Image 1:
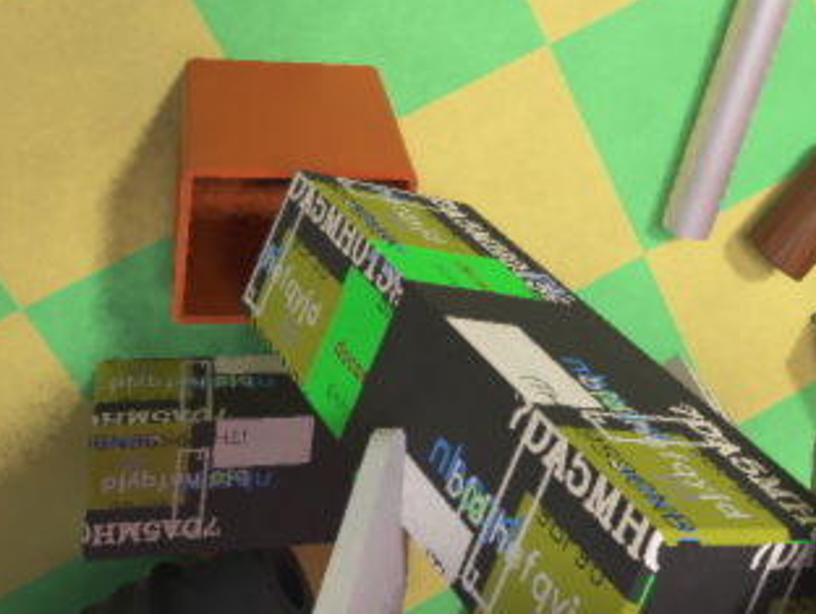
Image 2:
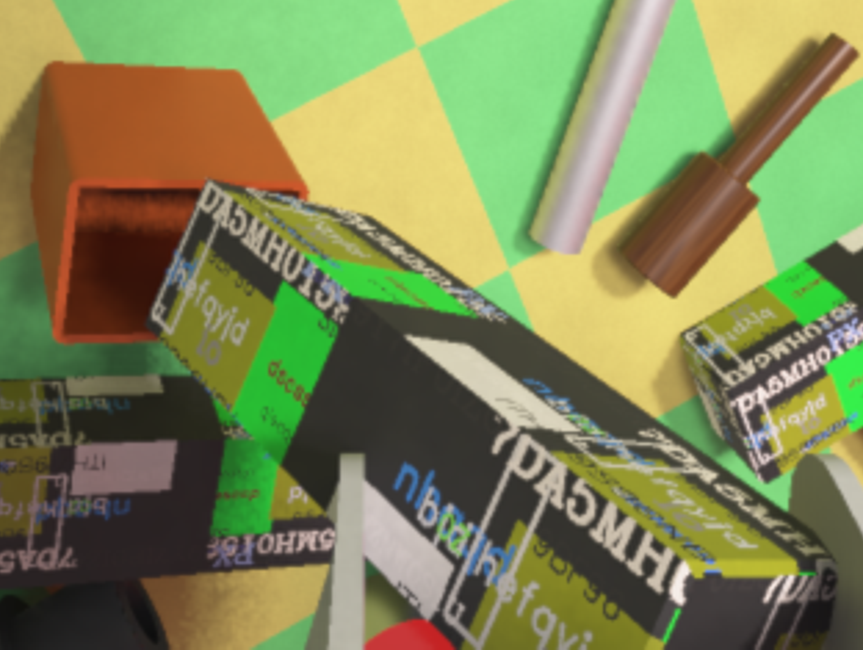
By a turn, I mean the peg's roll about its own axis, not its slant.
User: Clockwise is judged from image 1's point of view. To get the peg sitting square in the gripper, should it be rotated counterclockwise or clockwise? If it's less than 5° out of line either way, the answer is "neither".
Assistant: counterclockwise

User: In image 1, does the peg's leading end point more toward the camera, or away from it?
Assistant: away

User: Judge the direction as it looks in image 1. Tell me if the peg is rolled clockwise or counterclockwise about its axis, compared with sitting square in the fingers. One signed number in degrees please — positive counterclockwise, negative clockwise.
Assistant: -29
